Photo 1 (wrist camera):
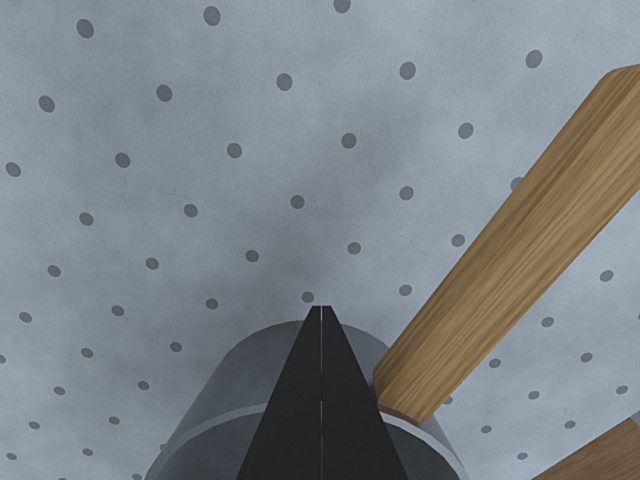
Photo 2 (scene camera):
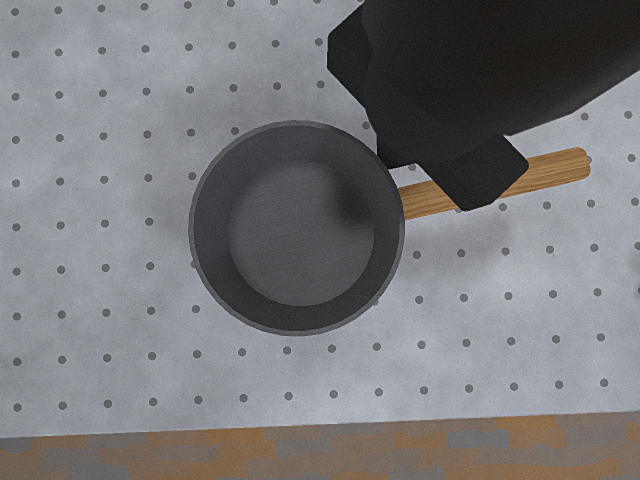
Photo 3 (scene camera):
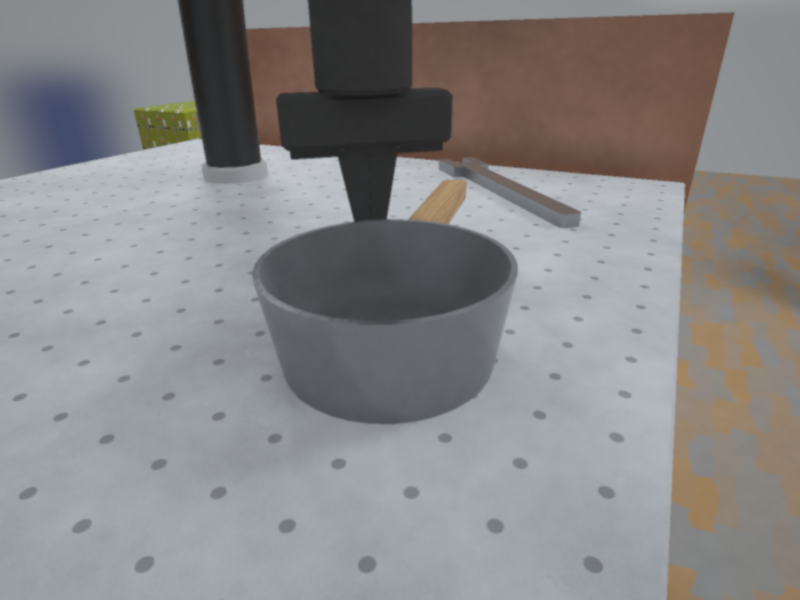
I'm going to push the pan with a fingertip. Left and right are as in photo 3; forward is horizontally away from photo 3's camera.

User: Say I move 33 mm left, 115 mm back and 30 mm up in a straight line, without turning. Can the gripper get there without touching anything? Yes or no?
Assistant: No
